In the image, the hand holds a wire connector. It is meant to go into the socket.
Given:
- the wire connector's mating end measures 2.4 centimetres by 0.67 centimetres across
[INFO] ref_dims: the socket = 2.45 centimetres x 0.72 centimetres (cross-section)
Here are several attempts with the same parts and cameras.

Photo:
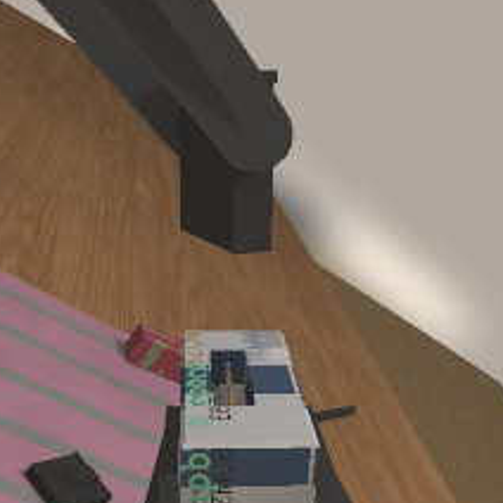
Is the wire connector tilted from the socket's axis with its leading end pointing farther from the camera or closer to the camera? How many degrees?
3.2° closer

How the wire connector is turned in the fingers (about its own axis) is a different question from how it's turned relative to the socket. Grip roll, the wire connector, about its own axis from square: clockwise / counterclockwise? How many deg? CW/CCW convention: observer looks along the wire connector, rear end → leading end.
0.0°

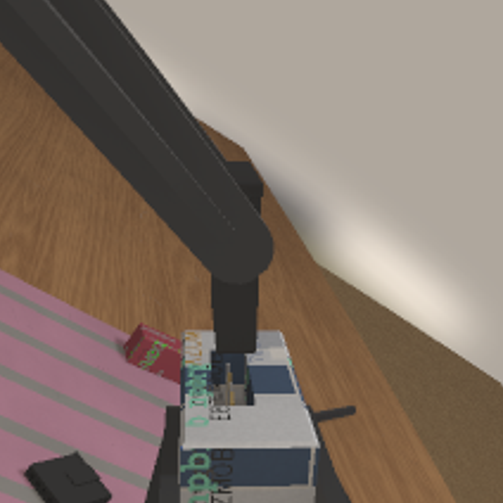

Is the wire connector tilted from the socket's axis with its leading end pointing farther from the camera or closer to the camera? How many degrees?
0.0°

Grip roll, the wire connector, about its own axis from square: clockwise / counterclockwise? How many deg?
0.0°

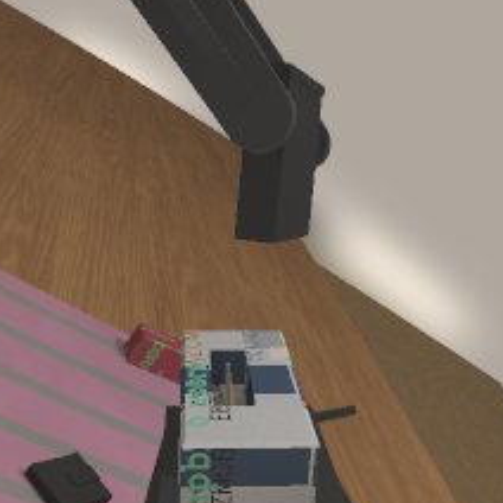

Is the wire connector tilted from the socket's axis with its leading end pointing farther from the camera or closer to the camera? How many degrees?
8.8° closer

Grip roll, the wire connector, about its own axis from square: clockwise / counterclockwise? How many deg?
0.2° counterclockwise

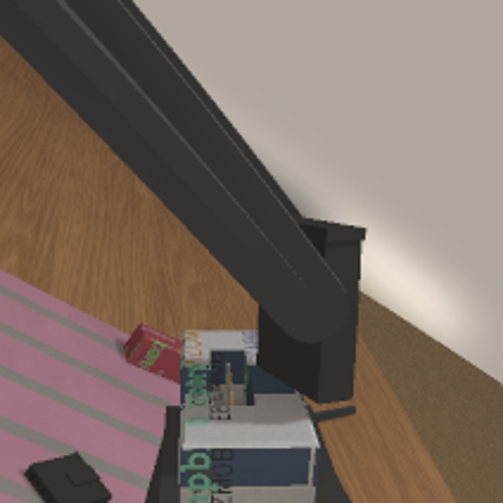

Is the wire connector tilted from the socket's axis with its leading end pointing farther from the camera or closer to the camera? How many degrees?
7.9° closer

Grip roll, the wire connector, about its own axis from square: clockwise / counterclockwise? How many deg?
22.2° counterclockwise

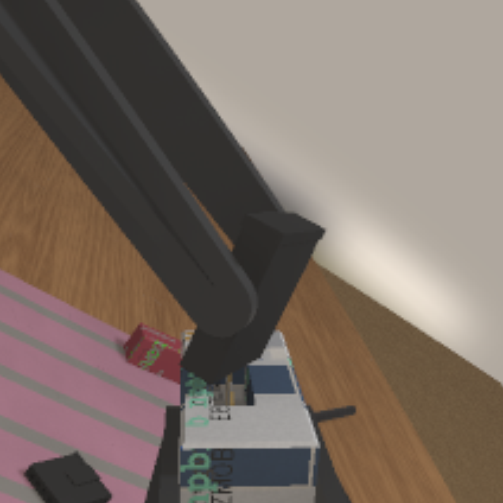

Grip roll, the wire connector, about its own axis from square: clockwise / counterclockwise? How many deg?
4.6° clockwise
